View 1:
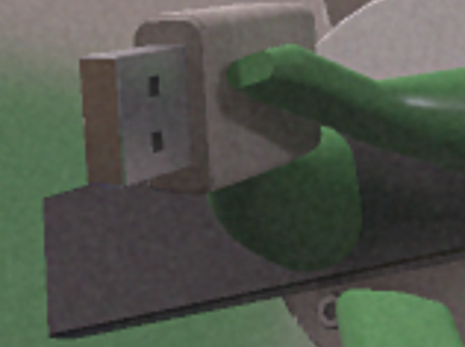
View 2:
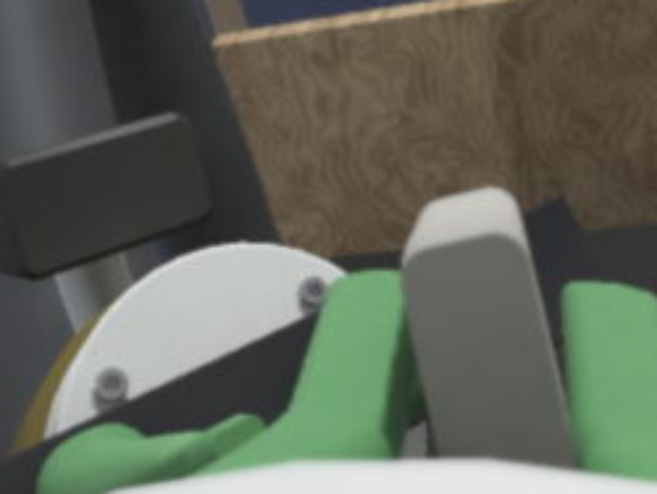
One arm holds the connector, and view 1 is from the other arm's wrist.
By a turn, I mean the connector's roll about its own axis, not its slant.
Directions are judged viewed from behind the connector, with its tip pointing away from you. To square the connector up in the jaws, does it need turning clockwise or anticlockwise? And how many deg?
clockwise, 16 degrees

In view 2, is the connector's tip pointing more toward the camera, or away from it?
away
